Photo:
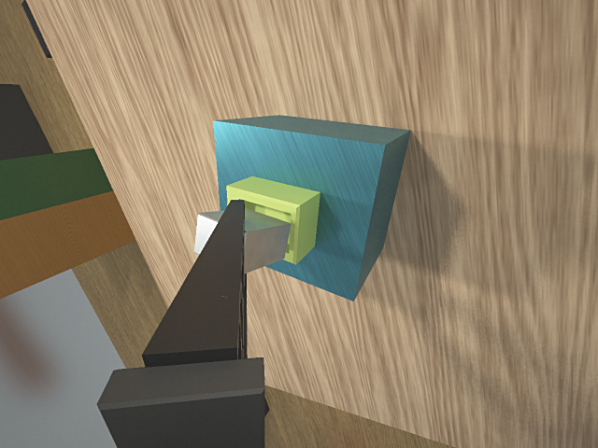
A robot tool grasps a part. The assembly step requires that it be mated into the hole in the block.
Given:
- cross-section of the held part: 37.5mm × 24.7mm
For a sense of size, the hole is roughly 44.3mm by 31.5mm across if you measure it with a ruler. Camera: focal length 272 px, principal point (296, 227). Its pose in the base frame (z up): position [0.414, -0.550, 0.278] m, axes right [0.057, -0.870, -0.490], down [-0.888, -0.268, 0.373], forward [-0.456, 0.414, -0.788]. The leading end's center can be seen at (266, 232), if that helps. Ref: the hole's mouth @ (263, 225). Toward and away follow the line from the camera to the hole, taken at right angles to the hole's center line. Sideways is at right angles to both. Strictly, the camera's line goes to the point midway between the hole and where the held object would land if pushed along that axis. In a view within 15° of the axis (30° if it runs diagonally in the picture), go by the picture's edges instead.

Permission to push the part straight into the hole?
Not yet. Swing the part's back end 14 deg toward the bottom of the picture and 7 deg away from the viewer, pivoting on its leading end. Move the part 5.1 mm toward the top of the picture and 5.9 mm away from the viewer. Then guide it straight in.
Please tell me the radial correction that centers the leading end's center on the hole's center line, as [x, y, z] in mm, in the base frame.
[-0.2, 7.7, 0.0]
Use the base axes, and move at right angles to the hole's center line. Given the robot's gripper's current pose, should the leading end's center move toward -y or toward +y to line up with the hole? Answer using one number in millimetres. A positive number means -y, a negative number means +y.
-7.7
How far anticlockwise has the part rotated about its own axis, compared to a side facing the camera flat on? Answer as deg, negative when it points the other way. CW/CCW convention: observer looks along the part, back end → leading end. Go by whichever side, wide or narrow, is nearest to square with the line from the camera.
-27
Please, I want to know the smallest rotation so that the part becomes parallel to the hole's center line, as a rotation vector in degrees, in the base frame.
[4, -15, 0]
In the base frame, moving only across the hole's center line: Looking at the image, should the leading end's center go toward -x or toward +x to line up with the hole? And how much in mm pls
-x, 0.2 mm
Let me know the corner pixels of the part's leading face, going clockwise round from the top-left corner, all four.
(249, 209), (290, 224), (284, 256), (244, 240)
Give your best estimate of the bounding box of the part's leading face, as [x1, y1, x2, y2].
[244, 209, 290, 256]
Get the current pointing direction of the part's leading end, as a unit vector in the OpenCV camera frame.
[0.52, -0.12, 0.85]
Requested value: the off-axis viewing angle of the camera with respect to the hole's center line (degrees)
43 deg
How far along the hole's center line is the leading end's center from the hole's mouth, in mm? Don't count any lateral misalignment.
7.8 mm
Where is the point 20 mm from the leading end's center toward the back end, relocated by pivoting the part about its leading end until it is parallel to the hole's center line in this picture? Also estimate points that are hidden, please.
(247, 245)
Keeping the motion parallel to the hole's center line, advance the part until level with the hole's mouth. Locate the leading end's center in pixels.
(272, 228)
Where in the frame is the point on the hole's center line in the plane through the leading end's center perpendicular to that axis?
(257, 229)
